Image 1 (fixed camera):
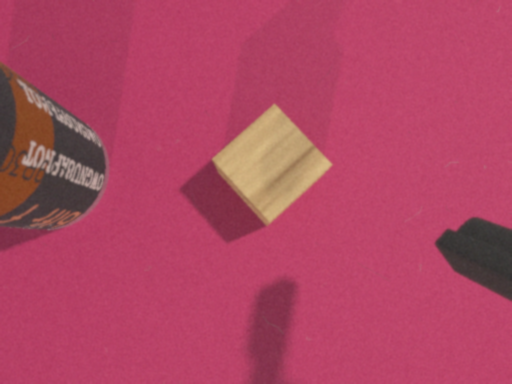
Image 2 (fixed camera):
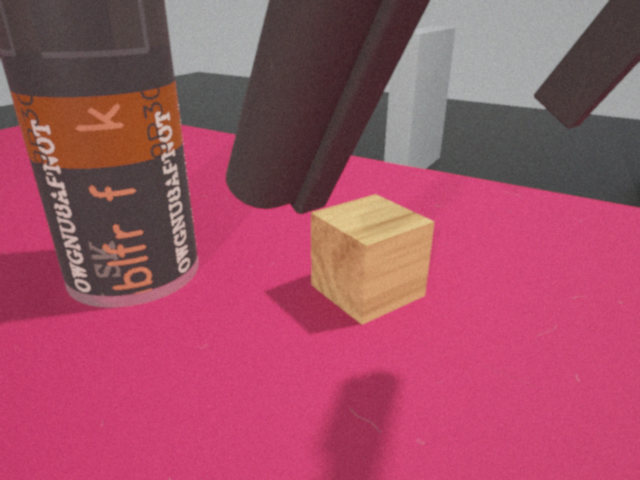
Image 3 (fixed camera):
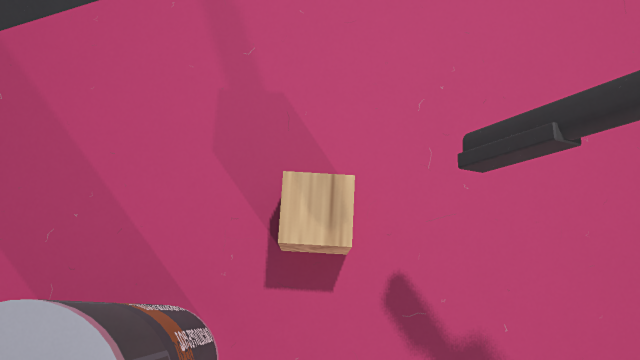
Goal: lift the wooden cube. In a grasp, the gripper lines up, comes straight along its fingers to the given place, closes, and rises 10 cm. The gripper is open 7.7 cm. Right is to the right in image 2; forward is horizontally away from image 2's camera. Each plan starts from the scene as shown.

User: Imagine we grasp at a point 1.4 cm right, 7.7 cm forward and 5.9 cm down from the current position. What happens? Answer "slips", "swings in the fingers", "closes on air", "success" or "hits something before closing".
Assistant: hits something before closing

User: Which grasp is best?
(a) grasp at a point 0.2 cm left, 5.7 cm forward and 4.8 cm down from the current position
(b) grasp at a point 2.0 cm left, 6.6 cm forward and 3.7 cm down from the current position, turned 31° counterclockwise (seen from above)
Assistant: (a)

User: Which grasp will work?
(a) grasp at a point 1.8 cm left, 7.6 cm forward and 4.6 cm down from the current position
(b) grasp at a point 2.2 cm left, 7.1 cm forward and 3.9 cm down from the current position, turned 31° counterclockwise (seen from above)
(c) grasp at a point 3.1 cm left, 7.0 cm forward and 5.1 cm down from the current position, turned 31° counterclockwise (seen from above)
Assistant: (a)

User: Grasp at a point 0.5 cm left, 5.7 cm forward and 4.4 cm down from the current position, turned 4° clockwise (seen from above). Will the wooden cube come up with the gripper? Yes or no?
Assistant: No

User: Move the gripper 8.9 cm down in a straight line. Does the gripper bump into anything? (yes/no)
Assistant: yes

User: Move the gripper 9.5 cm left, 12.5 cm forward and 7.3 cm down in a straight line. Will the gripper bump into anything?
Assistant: Yes

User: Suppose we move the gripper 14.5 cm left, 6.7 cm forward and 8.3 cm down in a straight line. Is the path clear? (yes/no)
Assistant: no
